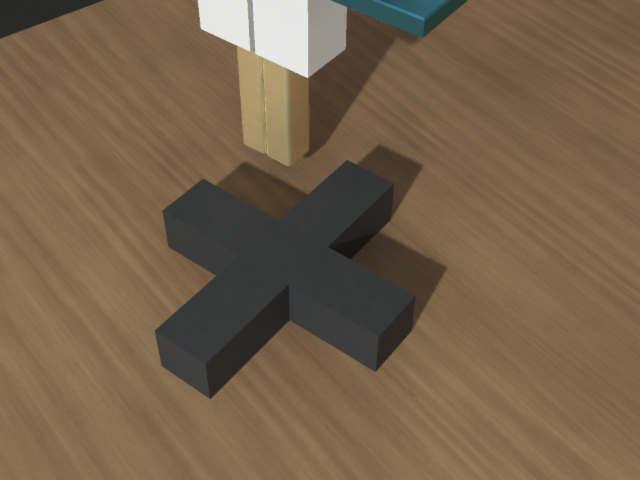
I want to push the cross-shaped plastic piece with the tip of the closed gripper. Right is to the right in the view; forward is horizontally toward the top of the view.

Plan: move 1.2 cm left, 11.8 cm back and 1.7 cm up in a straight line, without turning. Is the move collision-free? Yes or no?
No
